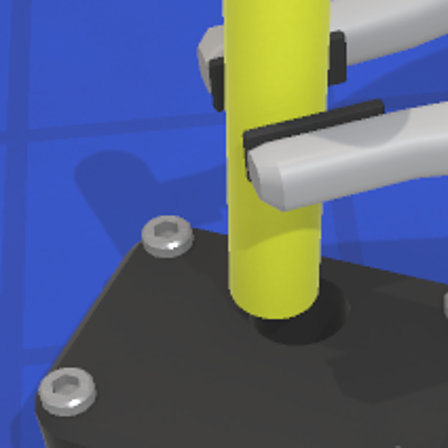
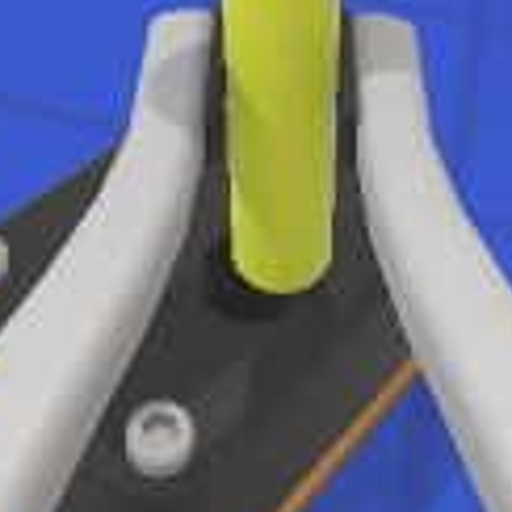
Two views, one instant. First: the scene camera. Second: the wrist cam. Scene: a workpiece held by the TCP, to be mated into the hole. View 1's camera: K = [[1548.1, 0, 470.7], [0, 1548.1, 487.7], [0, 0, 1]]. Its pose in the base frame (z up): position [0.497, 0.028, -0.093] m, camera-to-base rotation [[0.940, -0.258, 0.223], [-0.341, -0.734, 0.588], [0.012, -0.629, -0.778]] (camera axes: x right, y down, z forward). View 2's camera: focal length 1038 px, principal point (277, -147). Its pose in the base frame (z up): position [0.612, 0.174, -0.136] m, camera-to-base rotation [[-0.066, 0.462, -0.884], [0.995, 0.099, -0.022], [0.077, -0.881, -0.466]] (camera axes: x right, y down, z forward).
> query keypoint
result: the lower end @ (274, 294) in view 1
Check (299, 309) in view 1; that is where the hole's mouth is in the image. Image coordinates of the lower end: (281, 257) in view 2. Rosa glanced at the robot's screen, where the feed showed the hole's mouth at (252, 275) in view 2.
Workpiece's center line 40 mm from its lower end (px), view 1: (276, 46)
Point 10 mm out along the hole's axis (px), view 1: (293, 253)
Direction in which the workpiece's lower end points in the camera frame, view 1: [-0.11, 0.59, 0.80]
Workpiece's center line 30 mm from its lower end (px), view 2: (281, 71)
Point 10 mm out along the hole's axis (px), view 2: (257, 213)
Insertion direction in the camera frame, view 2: [-0.08, 0.88, 0.47]
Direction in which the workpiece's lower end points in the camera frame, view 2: [0.00, 0.85, 0.53]
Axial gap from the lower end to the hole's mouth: 1 mm
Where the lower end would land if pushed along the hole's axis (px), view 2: (281, 260)
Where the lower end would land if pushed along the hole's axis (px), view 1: (274, 297)
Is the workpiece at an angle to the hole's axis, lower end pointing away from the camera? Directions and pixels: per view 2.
Yes
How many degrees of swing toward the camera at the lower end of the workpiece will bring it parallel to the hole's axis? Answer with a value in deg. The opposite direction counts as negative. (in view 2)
4
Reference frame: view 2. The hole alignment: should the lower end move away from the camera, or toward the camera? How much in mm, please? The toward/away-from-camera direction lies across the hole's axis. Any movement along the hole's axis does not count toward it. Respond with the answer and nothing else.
Toward, 3 mm
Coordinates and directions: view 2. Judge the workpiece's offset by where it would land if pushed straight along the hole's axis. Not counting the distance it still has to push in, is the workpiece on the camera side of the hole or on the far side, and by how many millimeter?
On the far side, 3 mm.
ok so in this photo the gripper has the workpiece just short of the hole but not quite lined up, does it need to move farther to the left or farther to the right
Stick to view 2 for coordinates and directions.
farther to the left
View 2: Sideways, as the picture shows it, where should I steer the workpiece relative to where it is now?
Further left
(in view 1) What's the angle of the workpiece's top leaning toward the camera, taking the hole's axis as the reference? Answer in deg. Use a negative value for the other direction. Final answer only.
3
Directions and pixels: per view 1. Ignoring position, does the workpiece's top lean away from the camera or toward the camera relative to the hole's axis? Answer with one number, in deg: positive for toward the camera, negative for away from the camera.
3
